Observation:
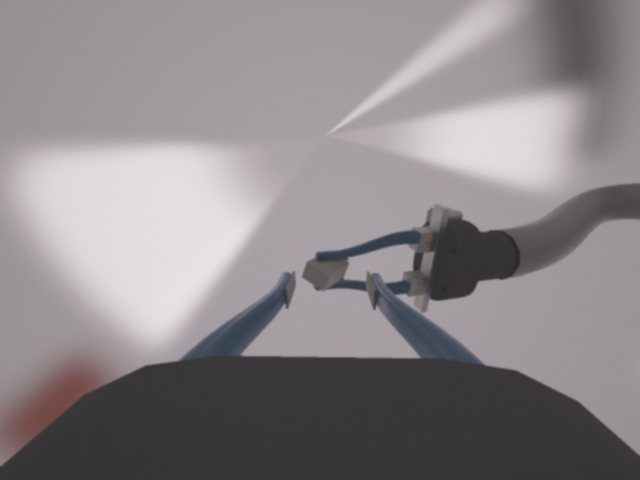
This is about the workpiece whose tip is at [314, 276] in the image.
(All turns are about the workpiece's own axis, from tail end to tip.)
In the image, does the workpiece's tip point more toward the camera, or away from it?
toward

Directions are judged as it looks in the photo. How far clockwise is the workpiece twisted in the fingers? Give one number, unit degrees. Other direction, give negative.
14
